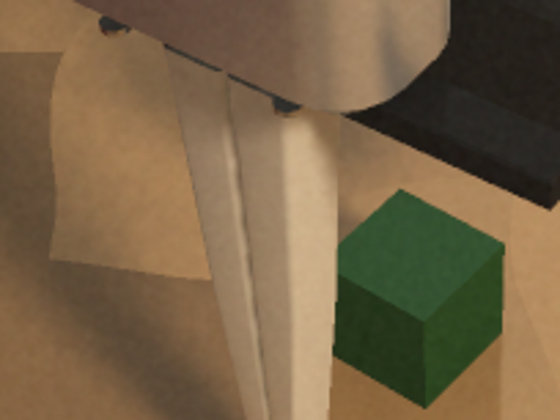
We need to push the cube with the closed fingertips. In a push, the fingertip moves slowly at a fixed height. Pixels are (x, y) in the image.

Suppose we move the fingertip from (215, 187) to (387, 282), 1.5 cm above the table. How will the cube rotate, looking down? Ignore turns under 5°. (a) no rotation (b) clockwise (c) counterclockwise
a
